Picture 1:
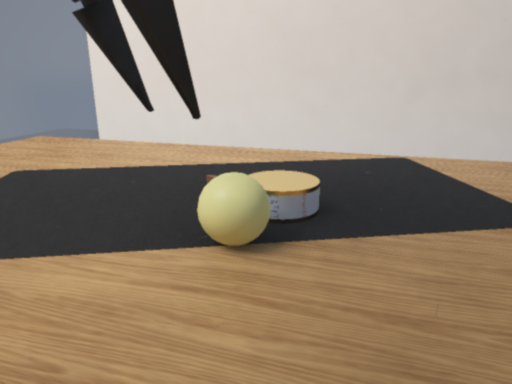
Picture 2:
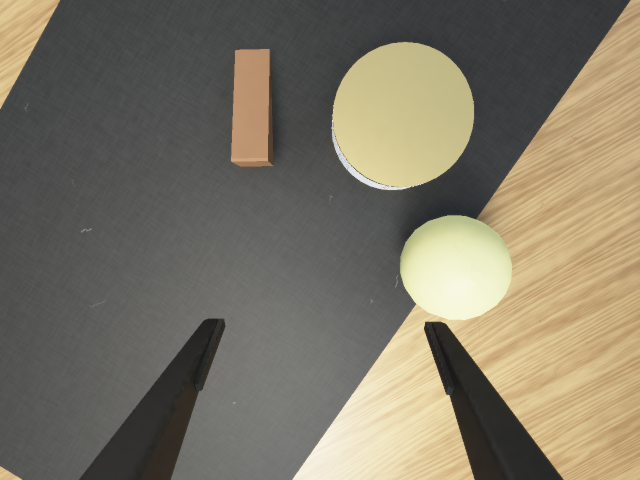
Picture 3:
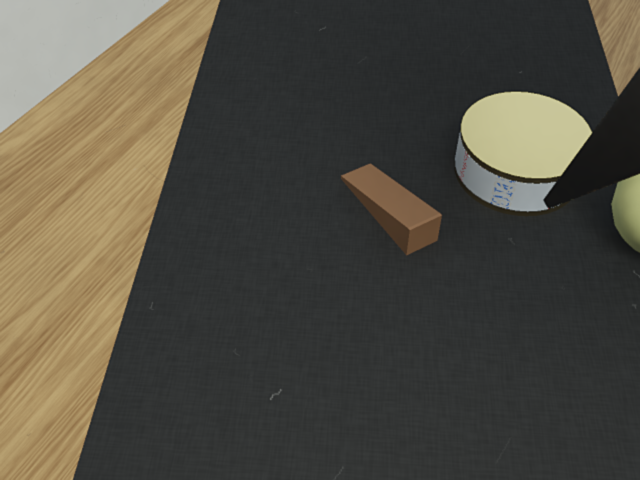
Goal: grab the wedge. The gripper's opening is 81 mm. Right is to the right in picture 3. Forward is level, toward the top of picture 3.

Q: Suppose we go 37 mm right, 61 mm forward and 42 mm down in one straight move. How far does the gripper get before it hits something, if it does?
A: All the way
